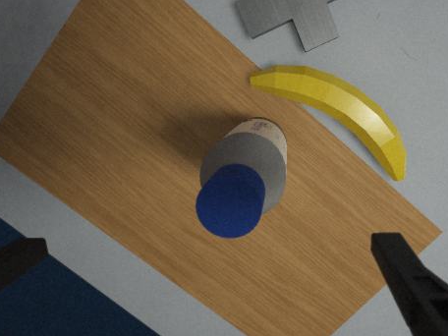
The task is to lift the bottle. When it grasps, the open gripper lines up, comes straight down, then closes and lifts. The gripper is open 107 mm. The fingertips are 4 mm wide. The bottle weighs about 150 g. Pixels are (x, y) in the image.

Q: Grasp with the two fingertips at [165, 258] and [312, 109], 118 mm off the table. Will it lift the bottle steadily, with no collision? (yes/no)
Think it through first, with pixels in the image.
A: Way in: clear.
The fingers overlap it by 22 mm from their tips.
Width at the pads: 27 mm
Once gripped, the pads press on it head-on.
Weight: about 150 g
Center of mass: [250, 162], 2 mm horizontally from the middle of where it's gripped
The pads can hold that.
Answer: yes
